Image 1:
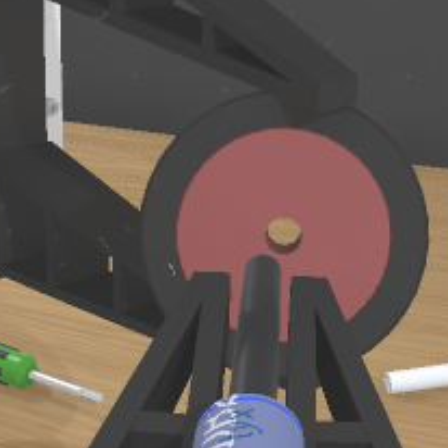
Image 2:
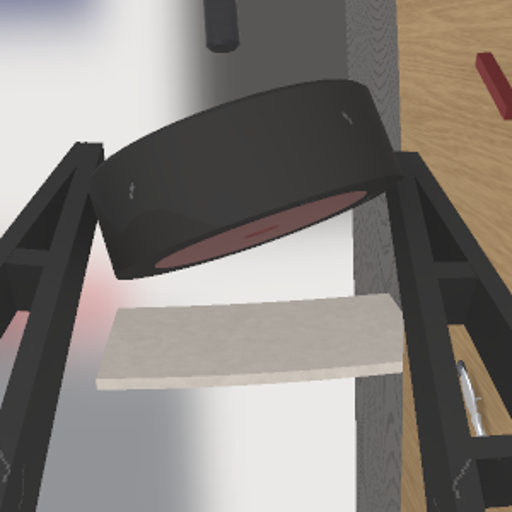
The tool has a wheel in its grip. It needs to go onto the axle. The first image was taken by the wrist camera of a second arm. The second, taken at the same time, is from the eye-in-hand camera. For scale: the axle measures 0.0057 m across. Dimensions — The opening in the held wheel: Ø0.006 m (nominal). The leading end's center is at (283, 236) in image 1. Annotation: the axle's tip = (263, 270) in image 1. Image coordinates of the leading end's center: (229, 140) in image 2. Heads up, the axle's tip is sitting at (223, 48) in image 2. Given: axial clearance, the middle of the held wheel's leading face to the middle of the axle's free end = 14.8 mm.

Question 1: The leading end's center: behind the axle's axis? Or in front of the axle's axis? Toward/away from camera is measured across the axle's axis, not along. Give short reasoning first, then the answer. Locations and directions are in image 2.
Image 2: leading end at (229, 140), axle at (223, 48)
Image 1: leading end at (283, 236), axle at (263, 270)
Let g be the gap along the axis, d the offset away from image 2's camera, and s the offset to the right in image 2
s ≈ -0.2 mm
In image 2 it looks 15.0 mm out along the axis: 0.94 g + 0.33 d = 15.0
In image 1 it looks 2.9 mm across the axis (right is positive): 1.0 d + 0.05 s = 2.9
Solving: g = 14.9 mm, d = 2.9 mm
Answer: Behind
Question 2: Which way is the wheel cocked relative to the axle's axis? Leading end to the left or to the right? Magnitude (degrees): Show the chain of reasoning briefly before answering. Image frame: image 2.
Leading end at (229, 140)
10 mm back along its center line: (249, 197)
If it were straight, that would be at (233, 200)
The difference has a component of 15.9 px to the right
At about 6.26 px/mm, that's 15.9 / 6.26 = 2.5 mm
Its back end leans asin(2.5 / 10) = 14° that way, so its leading end points to the left
Answer: Left, 14°
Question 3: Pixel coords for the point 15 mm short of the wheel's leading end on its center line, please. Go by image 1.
(284, 228)
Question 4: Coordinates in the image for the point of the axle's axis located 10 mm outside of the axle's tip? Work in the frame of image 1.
(265, 247)
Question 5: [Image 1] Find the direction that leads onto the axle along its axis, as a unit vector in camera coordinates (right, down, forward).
[0.00, 0.23, -0.97]
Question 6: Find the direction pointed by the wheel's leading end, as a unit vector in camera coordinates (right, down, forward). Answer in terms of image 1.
[0.01, -0.03, -1.00]
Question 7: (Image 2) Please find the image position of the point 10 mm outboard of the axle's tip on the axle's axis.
(227, 107)
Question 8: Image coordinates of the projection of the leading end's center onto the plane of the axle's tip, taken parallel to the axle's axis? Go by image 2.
(222, 54)
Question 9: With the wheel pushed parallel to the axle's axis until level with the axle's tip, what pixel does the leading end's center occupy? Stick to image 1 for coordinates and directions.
(282, 270)
